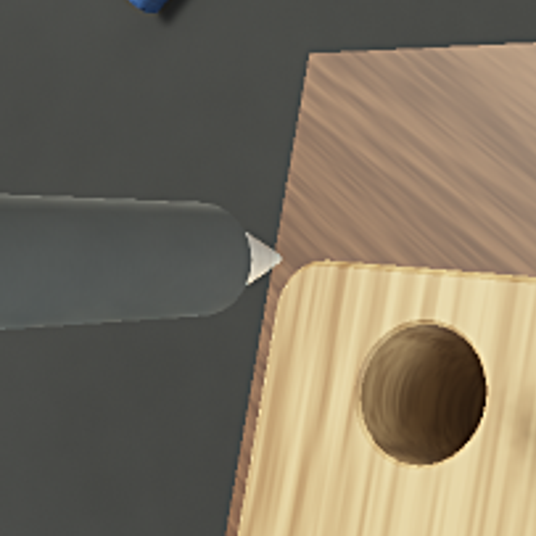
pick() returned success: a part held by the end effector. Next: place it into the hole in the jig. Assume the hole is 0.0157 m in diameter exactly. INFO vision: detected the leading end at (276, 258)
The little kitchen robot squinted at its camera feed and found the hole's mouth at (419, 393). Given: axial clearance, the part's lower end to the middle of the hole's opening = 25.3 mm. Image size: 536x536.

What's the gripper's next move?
Swing the part's rear end 8° toward the top of the picture and 16° to the far side, pivoting on its leading end. Shift the part 10.1 mm toward the bottom of the picture and 2.6 mm to the near side. Then slide it straight in.
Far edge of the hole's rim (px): (361, 377)
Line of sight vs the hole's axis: 35°
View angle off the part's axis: 25°
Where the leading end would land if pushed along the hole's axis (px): (423, 300)
